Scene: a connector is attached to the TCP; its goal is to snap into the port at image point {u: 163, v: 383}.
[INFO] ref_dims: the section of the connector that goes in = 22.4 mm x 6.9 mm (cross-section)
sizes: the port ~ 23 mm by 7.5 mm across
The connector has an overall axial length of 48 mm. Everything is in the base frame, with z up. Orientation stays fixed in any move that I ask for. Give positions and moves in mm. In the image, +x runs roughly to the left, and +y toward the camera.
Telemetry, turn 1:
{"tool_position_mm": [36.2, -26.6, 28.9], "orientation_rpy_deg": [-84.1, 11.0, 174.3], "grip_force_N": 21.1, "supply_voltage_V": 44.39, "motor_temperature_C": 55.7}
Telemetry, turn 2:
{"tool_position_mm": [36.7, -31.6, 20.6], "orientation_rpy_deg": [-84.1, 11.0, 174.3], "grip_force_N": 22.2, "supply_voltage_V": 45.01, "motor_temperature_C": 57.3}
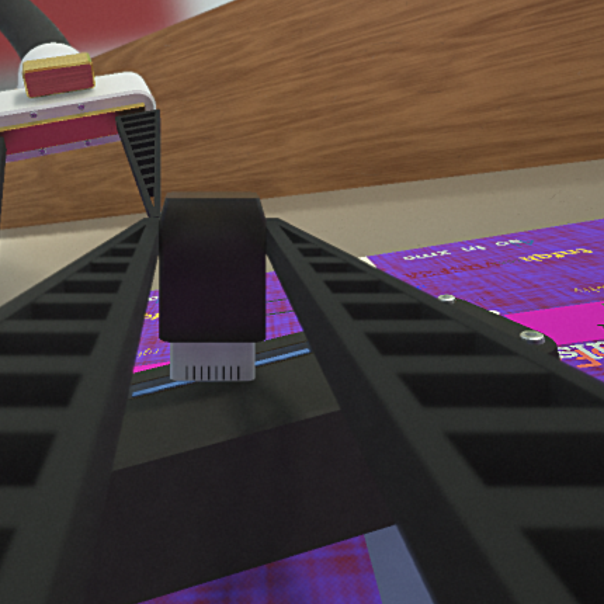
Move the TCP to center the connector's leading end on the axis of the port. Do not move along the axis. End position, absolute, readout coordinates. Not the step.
[50.3, -42.3, 20.6]
